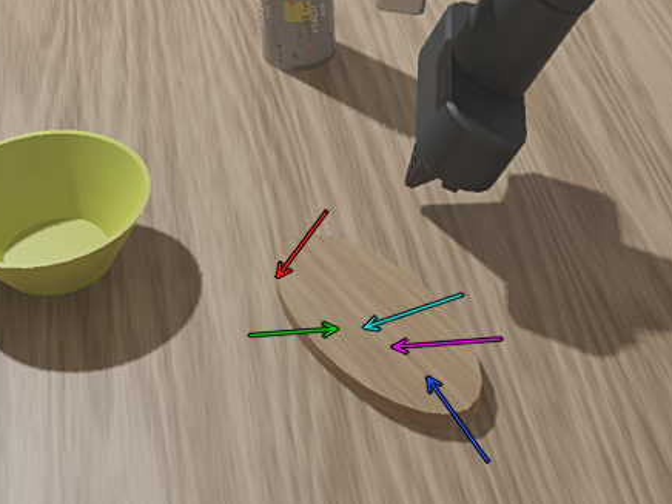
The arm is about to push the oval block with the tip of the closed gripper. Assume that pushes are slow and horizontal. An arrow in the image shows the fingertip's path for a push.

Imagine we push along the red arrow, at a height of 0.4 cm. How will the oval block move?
It slides, and turns counterclockwise by about 20° (seen from above).
